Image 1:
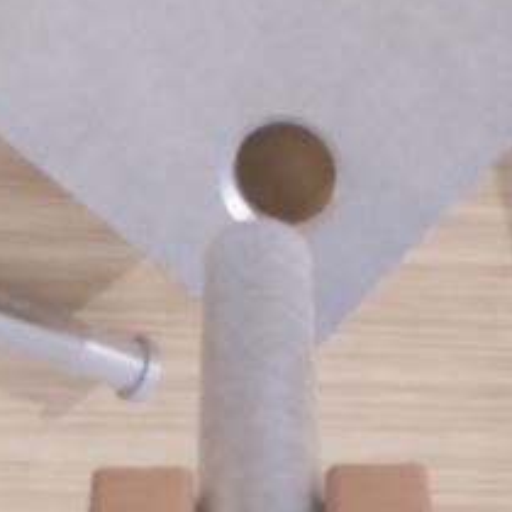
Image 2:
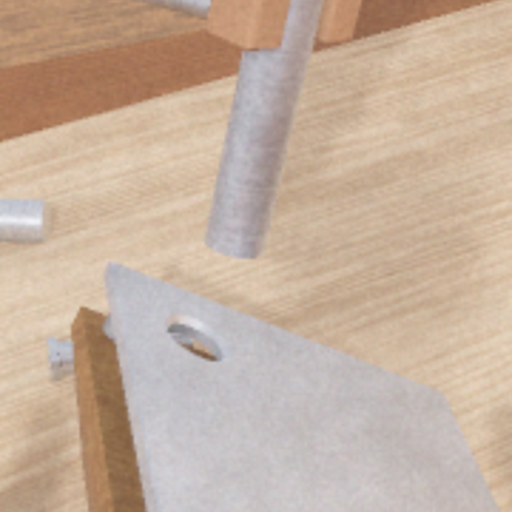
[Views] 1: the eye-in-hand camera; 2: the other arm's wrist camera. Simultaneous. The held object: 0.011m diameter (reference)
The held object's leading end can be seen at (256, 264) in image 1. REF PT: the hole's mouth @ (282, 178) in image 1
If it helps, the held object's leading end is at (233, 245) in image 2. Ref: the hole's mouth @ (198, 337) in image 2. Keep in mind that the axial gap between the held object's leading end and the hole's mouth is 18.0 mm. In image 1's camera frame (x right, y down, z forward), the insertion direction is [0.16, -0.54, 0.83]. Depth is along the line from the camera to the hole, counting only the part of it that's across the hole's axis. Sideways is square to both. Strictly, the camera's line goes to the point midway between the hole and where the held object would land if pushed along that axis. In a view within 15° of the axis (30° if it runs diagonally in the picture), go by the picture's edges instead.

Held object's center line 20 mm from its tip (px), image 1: (258, 389)
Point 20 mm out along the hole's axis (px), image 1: (254, 243)
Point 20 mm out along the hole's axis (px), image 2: (250, 246)
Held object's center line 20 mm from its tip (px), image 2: (258, 132)
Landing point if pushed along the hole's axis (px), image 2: (187, 327)
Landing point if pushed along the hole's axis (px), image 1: (281, 204)
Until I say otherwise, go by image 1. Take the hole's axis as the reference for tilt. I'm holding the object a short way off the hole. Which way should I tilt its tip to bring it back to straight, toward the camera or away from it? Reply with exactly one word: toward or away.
away
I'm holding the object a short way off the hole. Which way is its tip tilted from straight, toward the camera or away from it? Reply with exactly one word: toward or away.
toward
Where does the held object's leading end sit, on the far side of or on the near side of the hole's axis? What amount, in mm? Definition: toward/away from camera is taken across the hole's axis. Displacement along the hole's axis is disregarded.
Far side, 3 mm
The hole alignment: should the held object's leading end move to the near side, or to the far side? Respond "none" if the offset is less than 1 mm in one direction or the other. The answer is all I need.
Near side
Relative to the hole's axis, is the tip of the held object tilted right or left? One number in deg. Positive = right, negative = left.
-13
